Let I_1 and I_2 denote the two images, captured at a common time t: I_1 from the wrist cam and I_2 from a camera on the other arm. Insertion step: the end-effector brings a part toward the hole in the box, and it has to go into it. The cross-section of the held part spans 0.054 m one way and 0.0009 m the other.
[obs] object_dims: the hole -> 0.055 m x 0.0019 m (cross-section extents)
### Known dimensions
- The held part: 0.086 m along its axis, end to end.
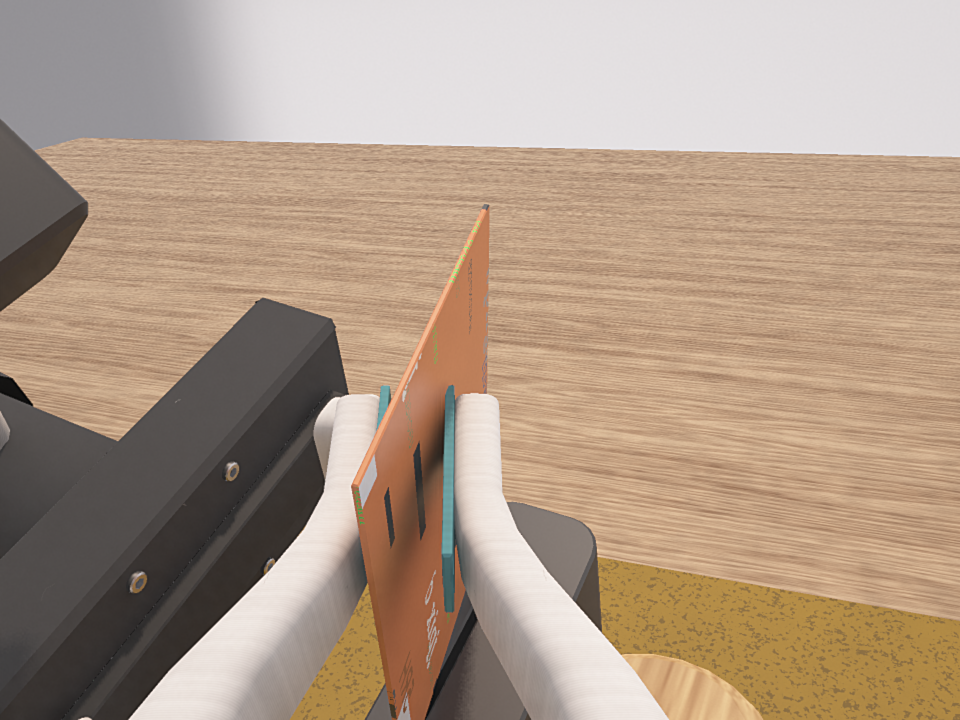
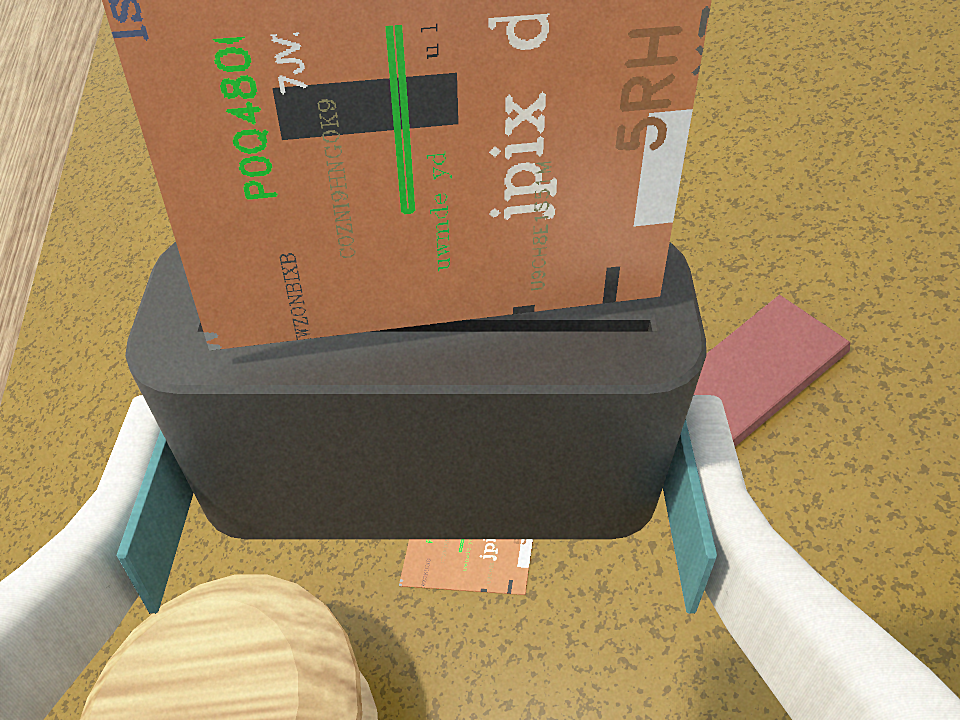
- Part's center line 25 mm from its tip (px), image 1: (444, 572)

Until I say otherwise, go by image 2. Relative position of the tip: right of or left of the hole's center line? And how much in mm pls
1.7 mm right

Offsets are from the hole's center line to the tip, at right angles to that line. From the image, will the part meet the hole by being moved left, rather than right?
Yes
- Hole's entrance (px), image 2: (427, 323)
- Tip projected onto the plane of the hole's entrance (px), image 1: (449, 644)
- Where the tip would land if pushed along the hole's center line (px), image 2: (442, 333)
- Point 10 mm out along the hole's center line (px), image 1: (453, 612)
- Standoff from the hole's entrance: 2.2 mm
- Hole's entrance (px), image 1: (461, 639)
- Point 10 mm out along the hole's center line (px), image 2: (423, 264)
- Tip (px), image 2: (441, 321)

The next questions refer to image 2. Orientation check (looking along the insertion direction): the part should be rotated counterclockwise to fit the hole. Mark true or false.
False

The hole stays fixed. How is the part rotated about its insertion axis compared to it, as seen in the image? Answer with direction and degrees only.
counterclockwise 10 degrees
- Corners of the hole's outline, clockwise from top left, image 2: (209, 317), (647, 317), (649, 328), (206, 328)

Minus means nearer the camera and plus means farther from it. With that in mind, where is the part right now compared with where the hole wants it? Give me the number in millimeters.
-1.9 mm

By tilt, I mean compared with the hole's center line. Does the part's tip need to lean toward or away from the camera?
It needs to lean away from the camera.
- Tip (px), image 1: (448, 638)
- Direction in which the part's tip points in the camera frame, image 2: [0.01, 0.74, 0.68]
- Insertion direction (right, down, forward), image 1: [0.13, 0.74, 0.66]

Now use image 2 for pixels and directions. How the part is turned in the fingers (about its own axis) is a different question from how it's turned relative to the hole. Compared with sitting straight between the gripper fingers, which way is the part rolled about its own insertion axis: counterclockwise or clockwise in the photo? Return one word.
clockwise

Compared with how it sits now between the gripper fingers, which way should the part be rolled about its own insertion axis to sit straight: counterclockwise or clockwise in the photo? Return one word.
counterclockwise

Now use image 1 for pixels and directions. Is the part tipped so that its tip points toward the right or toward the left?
Its tip points toward the left.

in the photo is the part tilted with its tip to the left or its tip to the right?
left

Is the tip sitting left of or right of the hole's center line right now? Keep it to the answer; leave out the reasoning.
Left
